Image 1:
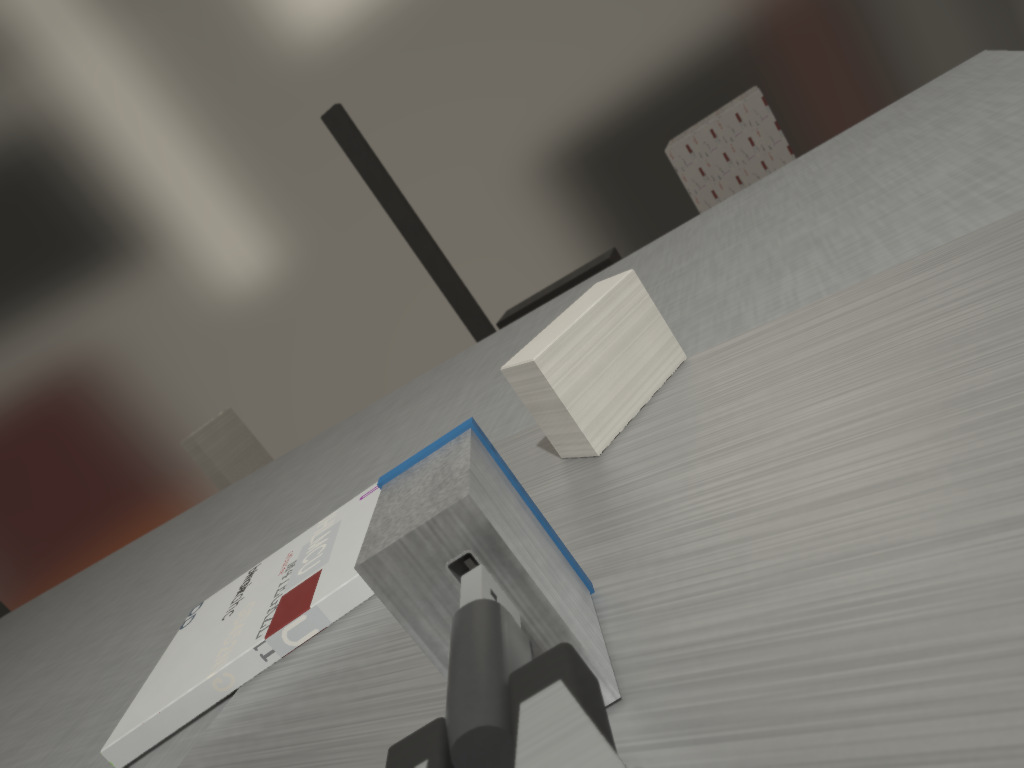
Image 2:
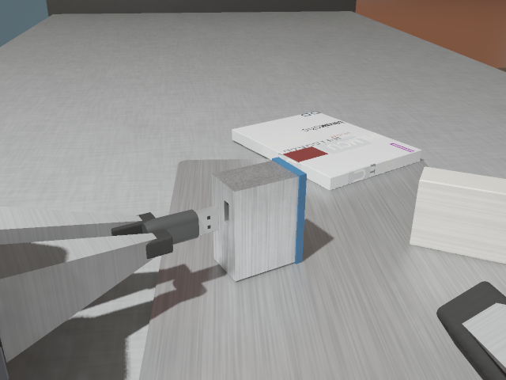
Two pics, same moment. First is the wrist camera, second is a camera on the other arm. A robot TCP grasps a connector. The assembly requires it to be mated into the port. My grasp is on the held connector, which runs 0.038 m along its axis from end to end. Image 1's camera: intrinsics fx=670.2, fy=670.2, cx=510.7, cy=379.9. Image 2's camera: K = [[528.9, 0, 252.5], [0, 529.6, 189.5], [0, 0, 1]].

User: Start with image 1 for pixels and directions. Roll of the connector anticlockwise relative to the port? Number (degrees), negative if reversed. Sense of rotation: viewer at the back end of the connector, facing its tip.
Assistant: 0
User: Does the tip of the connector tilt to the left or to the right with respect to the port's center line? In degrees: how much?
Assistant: 0°
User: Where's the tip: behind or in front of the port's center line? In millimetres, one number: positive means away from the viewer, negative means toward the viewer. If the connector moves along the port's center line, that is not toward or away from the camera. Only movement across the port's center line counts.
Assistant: -2
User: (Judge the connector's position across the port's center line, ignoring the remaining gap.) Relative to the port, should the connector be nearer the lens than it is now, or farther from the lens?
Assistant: Farther
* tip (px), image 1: (490, 594)
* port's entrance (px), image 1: (477, 583)
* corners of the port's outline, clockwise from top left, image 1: (446, 565), (469, 551), (507, 601), (485, 615)
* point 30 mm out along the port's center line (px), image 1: (477, 696)
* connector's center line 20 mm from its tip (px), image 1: (493, 670)
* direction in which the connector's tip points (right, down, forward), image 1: [-0.05, -0.24, 0.97]
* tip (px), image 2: (217, 217)
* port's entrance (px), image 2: (226, 212)
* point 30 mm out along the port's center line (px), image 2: (172, 226)
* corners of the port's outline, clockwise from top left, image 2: (224, 199), (228, 203), (229, 225), (224, 221)
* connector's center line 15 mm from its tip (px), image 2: (189, 224)
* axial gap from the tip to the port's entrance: 7 mm
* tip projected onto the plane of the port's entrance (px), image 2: (229, 214)
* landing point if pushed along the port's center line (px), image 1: (489, 573)
